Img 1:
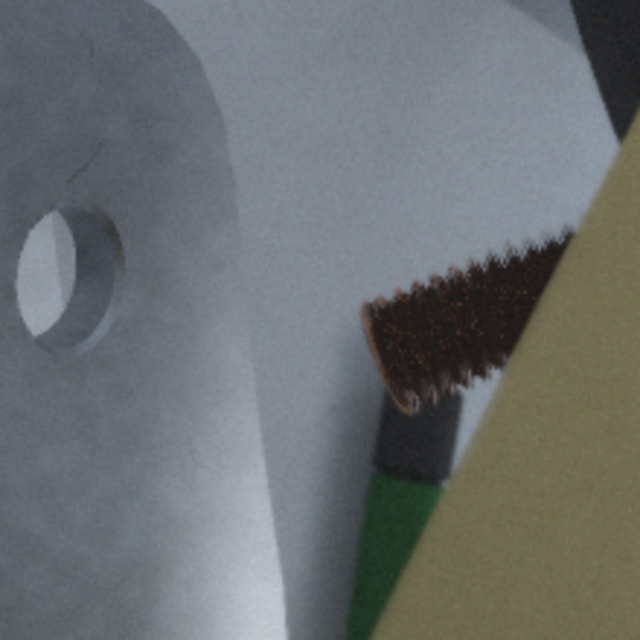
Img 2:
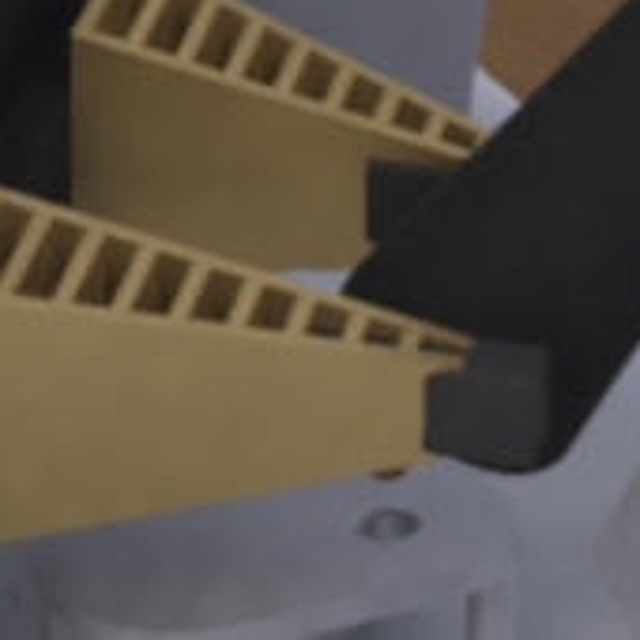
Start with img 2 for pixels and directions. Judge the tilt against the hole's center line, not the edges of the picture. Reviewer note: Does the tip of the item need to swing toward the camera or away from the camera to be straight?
The tip needs to swing 19° toward the camera.
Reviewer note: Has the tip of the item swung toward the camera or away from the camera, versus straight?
The tip has swung 19° away from the camera.
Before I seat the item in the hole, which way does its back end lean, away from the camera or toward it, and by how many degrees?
Toward the camera, by 19 degrees.
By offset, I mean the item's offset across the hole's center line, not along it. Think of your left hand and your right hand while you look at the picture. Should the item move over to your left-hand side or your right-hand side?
It should move over to the right-hand side.
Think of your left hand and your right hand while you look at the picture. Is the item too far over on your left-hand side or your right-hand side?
It's too far over on the left-hand side.
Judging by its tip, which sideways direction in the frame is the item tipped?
Left
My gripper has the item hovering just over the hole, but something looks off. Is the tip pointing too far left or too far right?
Too far left.
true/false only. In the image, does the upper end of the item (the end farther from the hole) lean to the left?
false
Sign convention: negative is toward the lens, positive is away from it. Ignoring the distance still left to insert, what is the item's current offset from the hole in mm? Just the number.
-9.6
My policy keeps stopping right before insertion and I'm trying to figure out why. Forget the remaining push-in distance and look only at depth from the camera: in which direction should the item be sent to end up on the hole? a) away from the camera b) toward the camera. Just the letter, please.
a
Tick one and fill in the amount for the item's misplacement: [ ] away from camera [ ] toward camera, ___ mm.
Toward camera, 9.6 mm
